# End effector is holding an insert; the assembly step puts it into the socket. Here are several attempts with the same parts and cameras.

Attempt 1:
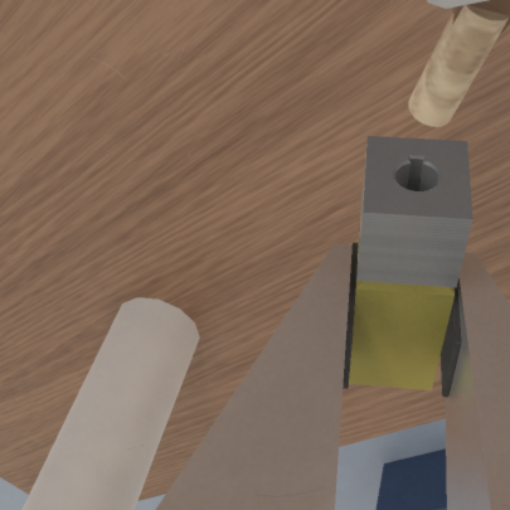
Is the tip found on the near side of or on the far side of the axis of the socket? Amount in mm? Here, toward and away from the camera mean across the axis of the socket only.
2 mm to the near side
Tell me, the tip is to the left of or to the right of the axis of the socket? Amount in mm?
0 mm
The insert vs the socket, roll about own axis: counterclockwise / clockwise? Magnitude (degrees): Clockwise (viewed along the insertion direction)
3° counterclockwise
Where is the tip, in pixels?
[429, 111]
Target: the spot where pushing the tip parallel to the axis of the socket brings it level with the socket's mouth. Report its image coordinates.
[417, 186]
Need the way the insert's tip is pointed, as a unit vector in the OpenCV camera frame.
[-0.23, 0.53, 0.81]

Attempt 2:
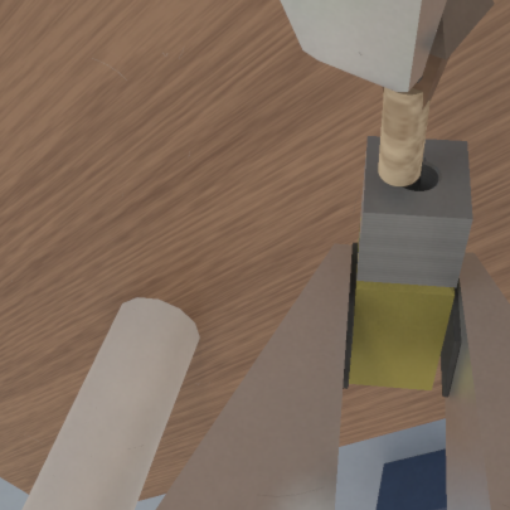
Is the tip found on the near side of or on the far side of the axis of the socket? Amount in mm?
2 mm to the near side
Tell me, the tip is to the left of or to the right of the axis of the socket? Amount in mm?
2 mm left
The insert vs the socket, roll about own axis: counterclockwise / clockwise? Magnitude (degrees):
29° clockwise
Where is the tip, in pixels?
[399, 171]
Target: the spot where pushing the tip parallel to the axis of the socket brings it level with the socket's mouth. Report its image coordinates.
[397, 182]
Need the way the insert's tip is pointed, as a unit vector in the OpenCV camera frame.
[0.06, 0.56, 0.82]

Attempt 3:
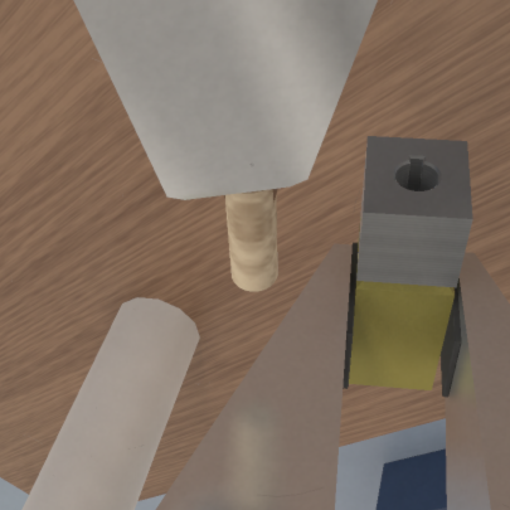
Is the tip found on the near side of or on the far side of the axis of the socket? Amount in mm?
19 mm to the near side
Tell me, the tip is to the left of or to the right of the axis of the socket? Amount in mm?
19 mm left
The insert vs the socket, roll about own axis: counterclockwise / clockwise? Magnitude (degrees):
0°
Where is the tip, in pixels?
[254, 275]
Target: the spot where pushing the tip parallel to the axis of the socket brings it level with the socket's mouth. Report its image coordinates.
[254, 276]
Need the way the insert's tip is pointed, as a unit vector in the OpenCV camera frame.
[0.02, 0.66, 0.76]

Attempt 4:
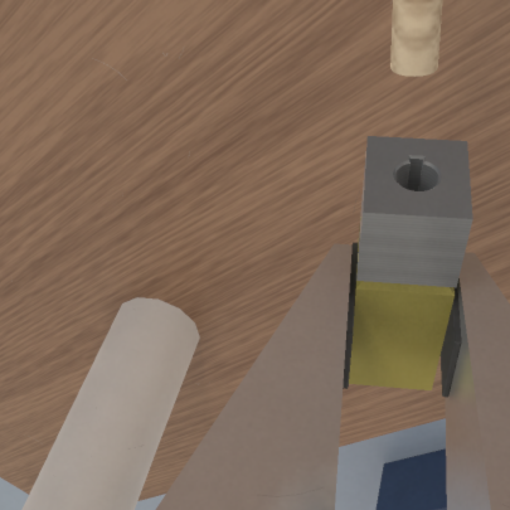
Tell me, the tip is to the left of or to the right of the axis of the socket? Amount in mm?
2 mm left
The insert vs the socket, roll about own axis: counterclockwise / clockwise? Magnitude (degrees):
0°
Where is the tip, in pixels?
[414, 68]
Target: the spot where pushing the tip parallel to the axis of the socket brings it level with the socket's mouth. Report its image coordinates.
[400, 174]
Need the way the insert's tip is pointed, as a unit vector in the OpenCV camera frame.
[0.05, 0.82, 0.58]

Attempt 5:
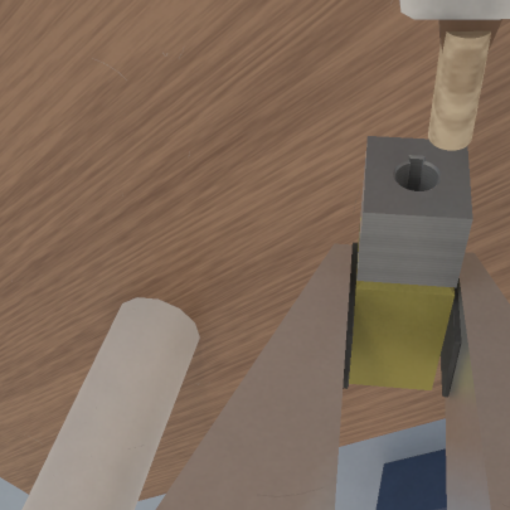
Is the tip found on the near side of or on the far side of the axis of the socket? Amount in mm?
1 mm to the far side
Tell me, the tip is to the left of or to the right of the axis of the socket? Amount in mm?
3 mm right
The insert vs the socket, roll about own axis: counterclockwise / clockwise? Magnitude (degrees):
5° counterclockwise
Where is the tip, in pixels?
[449, 138]
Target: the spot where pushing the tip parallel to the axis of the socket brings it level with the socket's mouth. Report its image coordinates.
[442, 174]
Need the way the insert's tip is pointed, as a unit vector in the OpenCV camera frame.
[0.04, 0.68, 0.73]

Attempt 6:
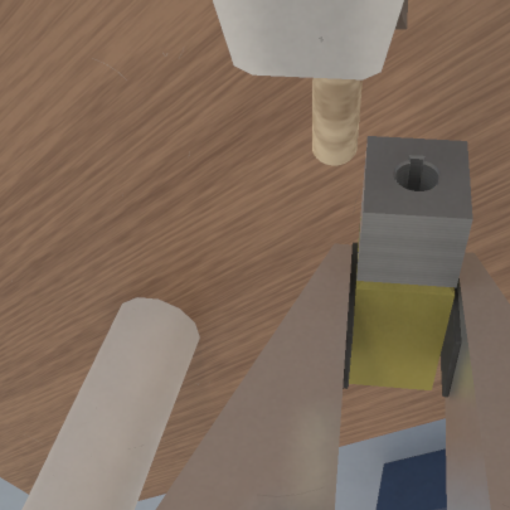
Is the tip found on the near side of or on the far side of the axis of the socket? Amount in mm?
6 mm to the near side
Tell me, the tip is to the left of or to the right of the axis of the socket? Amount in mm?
11 mm left
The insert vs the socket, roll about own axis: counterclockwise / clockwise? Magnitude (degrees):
0°
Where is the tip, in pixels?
[334, 148]
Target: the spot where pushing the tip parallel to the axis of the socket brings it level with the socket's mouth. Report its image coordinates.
[332, 197]
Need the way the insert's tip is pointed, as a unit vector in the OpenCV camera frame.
[0.05, 0.46, 0.88]

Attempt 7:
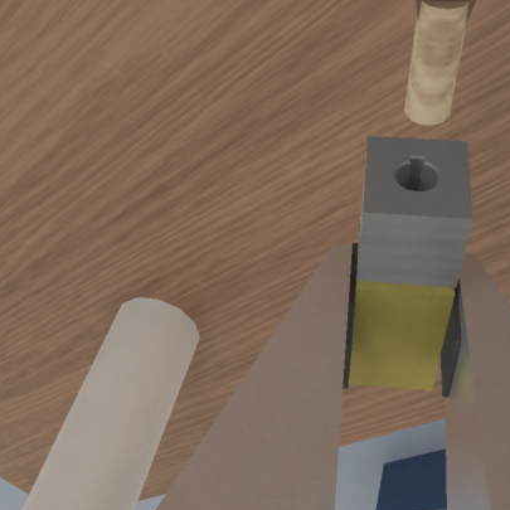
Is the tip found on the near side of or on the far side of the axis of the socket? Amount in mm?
0 mm
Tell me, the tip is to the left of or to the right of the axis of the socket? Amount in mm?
0 mm
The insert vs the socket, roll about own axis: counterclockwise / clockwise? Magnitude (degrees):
0°
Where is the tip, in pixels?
[427, 112]
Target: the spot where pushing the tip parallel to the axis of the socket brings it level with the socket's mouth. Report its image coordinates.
[417, 175]
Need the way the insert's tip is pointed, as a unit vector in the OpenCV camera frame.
[0.03, 0.64, 0.77]
